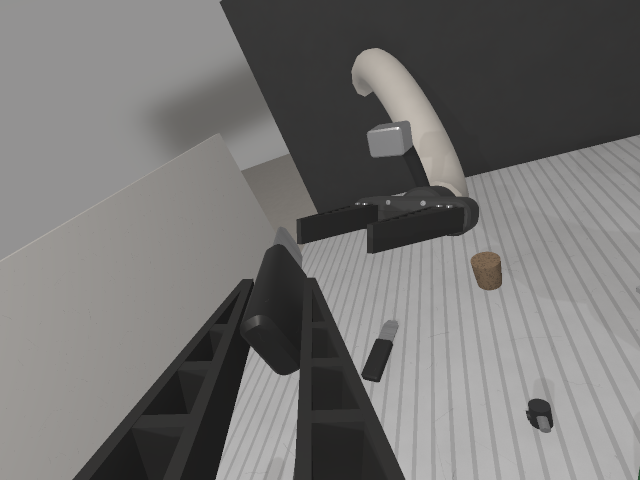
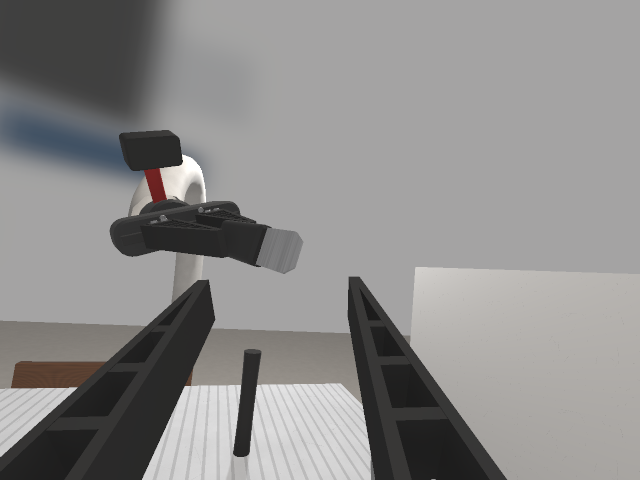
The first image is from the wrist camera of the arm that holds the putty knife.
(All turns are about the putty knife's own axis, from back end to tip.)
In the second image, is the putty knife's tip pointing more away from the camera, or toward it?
toward

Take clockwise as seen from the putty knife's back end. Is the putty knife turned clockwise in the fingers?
no

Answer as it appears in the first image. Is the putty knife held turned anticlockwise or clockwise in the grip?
anticlockwise
